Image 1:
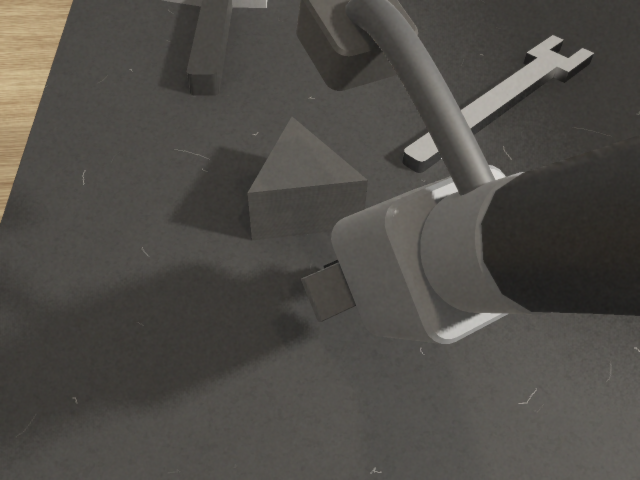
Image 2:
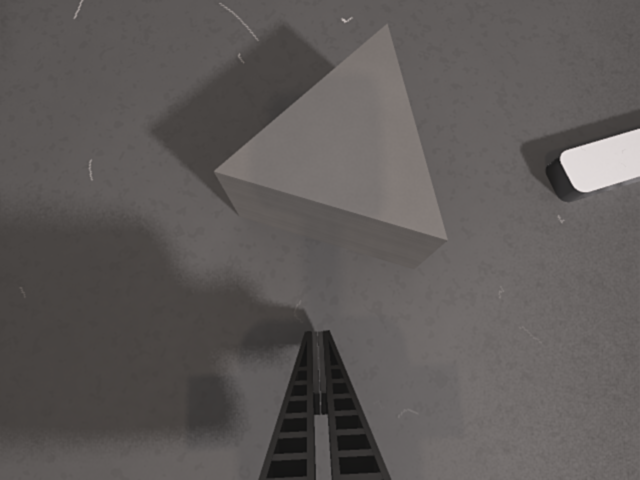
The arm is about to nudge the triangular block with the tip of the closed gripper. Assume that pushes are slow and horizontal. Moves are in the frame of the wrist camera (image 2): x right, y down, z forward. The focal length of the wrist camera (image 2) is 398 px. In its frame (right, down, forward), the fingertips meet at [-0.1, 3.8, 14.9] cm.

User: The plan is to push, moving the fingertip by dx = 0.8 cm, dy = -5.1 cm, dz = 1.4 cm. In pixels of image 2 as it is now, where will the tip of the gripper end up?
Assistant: [337, 208]

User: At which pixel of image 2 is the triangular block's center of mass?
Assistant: [345, 168]

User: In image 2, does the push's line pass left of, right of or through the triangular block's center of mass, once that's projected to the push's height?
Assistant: Through it

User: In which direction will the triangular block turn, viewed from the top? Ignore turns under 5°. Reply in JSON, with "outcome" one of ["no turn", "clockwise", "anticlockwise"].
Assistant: {"outcome": "no turn"}

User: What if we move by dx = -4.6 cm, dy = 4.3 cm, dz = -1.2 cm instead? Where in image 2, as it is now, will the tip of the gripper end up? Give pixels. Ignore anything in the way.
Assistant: [185, 475]

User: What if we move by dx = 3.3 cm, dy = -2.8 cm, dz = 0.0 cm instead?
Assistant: [405, 266]
